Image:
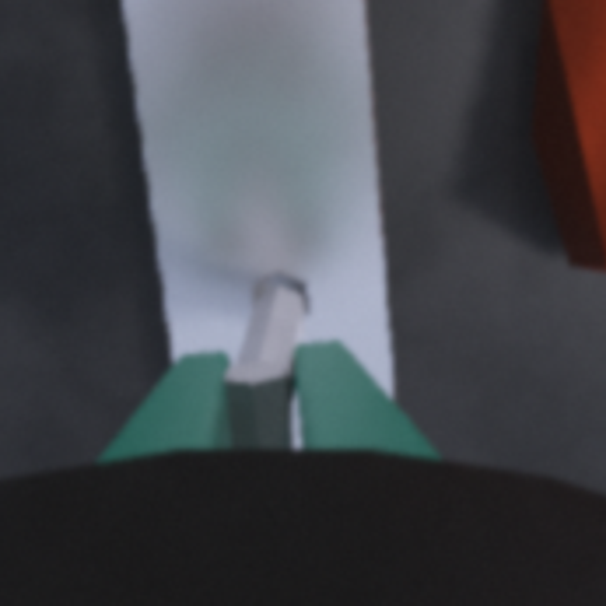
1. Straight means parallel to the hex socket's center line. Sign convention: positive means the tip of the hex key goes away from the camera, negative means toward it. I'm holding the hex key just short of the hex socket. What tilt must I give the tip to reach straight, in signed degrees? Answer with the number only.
-4

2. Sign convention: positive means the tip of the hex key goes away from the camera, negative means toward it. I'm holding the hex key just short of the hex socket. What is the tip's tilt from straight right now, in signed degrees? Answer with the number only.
4

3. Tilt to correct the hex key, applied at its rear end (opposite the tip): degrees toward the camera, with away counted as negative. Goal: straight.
-4°

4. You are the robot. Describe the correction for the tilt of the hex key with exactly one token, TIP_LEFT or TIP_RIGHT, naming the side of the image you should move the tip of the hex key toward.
TIP_LEFT
